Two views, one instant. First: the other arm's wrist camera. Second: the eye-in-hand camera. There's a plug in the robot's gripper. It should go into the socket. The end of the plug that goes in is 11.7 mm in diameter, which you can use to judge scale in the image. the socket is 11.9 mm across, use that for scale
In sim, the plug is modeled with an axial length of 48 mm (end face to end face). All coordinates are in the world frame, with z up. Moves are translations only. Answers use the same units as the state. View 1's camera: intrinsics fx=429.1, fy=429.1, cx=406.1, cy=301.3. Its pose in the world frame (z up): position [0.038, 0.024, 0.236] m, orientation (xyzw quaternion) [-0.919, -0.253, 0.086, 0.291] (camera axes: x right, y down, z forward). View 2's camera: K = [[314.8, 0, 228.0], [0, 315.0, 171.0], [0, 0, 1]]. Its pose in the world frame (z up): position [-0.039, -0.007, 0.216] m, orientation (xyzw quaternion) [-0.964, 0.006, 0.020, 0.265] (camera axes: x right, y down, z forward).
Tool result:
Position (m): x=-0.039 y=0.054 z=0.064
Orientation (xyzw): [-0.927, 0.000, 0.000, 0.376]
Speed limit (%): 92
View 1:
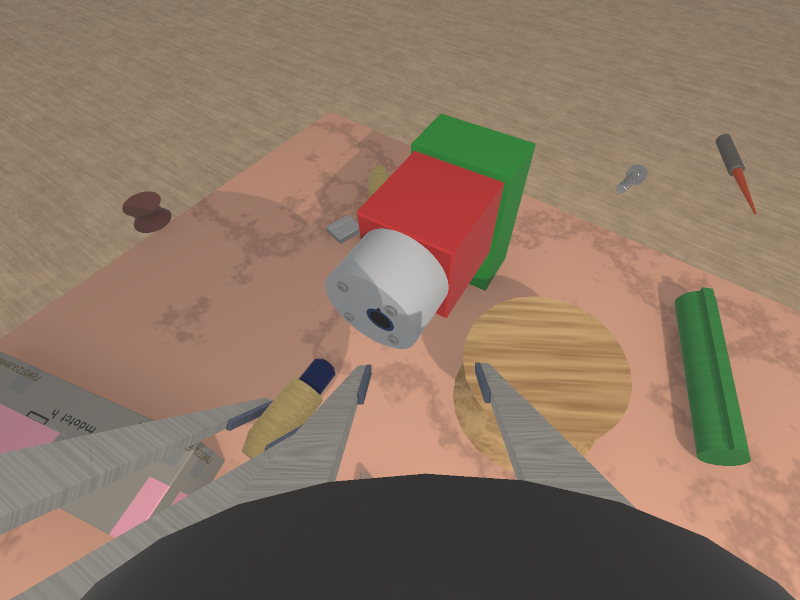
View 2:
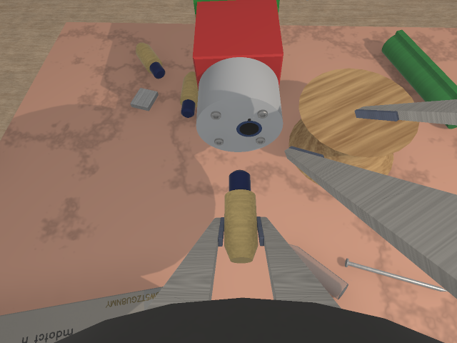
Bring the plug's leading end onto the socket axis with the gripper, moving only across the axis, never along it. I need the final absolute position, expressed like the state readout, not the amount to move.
x=-0.033 y=0.054 z=0.062
